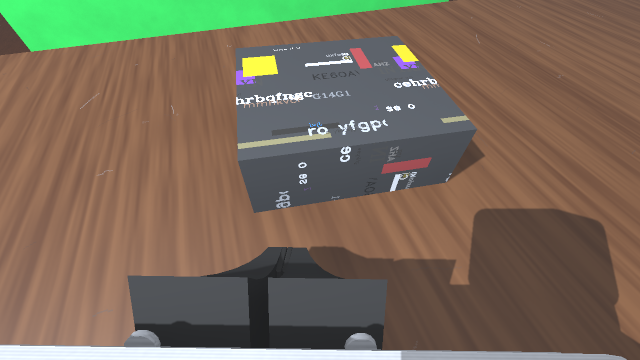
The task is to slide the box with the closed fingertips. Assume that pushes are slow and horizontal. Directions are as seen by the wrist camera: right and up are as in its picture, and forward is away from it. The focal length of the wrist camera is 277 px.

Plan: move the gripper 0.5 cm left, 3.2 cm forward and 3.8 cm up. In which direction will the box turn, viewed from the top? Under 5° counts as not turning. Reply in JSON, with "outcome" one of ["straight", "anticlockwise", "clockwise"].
{"outcome": "clockwise"}
